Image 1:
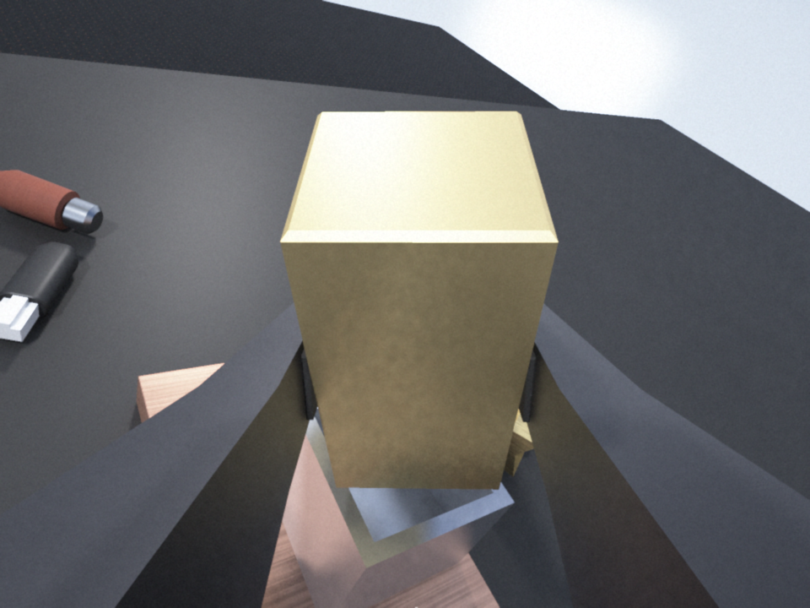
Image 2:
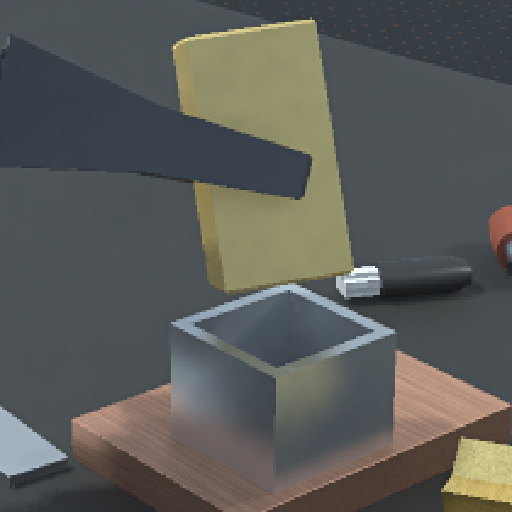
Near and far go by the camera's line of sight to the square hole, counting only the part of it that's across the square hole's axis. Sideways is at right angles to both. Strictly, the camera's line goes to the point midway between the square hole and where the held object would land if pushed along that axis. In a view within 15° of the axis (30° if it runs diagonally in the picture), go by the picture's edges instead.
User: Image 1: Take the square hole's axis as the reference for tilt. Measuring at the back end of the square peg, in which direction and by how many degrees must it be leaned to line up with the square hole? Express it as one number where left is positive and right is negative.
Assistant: -16°

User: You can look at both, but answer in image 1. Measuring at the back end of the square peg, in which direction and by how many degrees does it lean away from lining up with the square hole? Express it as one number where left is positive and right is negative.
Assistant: +16°

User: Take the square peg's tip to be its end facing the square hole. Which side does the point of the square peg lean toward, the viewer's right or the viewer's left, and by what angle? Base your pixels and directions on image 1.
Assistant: The viewer's right, 16°

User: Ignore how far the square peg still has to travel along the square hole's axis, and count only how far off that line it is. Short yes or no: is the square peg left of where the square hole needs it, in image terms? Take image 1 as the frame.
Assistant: Yes

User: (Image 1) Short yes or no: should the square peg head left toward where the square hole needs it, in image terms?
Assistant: No

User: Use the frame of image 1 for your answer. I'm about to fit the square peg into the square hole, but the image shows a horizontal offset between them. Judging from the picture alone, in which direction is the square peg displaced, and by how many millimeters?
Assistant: Left, 0.9 mm.

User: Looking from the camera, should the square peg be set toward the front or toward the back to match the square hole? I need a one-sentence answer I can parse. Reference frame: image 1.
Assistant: It should be set toward the back.

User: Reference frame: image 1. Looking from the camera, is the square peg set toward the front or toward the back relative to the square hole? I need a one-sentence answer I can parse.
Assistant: It is set toward the front.

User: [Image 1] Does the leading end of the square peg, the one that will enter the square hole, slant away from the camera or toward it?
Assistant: away

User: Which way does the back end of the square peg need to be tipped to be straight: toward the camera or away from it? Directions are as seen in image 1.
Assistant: The back end needs to be tipped away from the camera.

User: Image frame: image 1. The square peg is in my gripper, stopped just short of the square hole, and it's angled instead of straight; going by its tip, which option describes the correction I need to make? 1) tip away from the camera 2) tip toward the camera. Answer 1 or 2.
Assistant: 2

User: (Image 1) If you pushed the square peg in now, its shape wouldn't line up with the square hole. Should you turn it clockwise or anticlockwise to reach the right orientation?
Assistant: Turn it anticlockwise.

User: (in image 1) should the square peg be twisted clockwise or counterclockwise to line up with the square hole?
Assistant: counterclockwise
